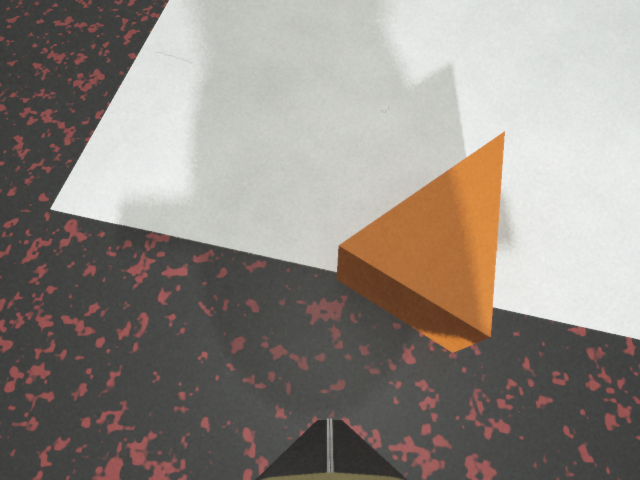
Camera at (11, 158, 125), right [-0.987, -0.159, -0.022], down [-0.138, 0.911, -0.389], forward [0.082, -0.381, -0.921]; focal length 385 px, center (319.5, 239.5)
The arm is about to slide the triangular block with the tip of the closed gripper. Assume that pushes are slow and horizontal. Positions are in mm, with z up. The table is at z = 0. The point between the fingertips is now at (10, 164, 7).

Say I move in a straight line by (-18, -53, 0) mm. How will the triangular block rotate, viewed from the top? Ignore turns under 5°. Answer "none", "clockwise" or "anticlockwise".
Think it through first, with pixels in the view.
The push goes from (329, 426) to (409, 256).
In the view, it goes mostly up.
The center of mass is at (431, 250). Projected to the push's height, it's at (425, 260).
The push's line passes left of the center of mass.
Pushing up, left of the center of mass, turns it clockwise.
Answer: clockwise
